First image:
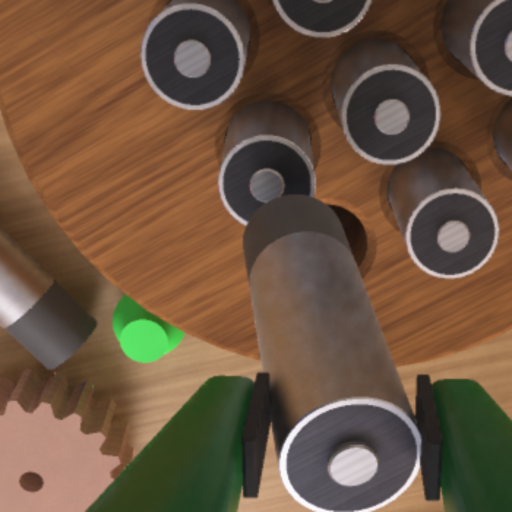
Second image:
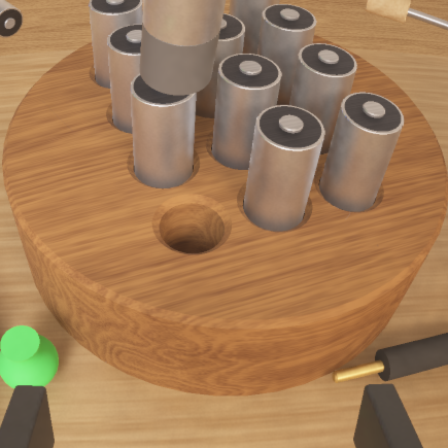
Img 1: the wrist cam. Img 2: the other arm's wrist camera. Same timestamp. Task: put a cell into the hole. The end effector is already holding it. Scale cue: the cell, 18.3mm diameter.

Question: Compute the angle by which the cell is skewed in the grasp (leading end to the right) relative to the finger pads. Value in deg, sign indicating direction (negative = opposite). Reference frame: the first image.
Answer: -9.3

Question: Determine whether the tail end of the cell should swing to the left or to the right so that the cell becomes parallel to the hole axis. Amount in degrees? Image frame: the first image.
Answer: 4.8° left

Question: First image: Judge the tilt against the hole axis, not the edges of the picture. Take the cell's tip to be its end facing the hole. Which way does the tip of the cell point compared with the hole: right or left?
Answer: Left

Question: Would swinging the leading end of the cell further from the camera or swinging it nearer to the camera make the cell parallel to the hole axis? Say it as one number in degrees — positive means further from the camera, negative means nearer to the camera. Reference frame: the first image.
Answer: 6.4

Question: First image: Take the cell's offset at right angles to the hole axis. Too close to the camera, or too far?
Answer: Too close.

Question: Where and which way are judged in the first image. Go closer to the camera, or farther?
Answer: Farther.

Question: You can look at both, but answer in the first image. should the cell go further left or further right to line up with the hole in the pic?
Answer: further right

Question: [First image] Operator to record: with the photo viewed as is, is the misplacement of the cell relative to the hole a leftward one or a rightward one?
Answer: Leftward
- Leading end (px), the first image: [293, 241]
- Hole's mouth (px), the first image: [326, 247]
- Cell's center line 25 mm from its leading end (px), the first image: [310, 306]
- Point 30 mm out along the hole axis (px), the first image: [333, 297]
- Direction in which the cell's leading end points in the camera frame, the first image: [-0.15, -0.50, 0.85]
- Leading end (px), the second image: [175, 71]
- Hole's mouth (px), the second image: [192, 223]
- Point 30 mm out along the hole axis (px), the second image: [196, 145]
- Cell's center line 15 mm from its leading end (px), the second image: [181, 25]
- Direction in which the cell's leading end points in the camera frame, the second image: [-0.10, 0.44, 0.89]
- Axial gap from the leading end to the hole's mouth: 0.0406 m
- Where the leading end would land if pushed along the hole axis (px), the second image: [173, 181]
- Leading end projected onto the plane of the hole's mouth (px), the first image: [290, 180]

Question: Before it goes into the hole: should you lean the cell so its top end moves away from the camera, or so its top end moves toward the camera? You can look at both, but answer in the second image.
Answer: away

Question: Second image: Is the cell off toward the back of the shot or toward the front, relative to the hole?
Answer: Toward the back
